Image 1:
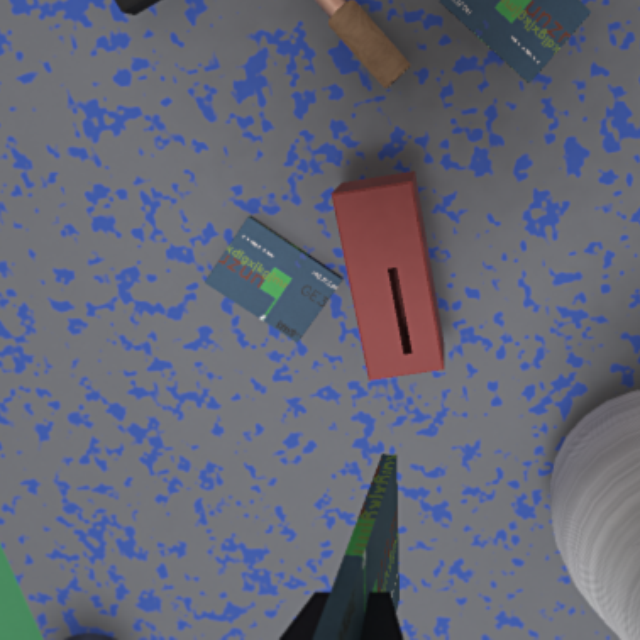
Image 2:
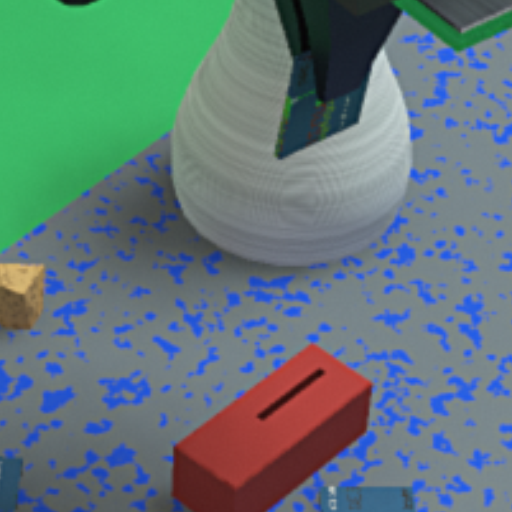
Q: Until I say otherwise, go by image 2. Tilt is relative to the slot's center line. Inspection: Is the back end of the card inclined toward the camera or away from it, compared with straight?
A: The back end is inclined 5° toward the camera.
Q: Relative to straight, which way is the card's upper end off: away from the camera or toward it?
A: Its upper end is off toward the camera.
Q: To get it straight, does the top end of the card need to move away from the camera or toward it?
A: Away
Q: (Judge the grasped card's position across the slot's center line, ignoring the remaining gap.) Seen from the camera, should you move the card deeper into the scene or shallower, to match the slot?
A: Shallower
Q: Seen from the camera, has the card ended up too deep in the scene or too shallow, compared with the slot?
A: Too deep
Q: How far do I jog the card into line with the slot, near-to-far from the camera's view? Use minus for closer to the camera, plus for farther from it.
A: -4.7 mm
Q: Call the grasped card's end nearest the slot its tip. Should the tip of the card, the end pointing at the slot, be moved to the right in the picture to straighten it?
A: Yes
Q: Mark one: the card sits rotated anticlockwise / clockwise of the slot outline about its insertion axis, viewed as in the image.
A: clockwise
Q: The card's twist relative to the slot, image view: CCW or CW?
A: CW
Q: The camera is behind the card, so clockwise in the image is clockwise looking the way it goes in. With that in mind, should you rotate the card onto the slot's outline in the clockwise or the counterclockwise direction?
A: Rotate it in the counterclockwise direction.
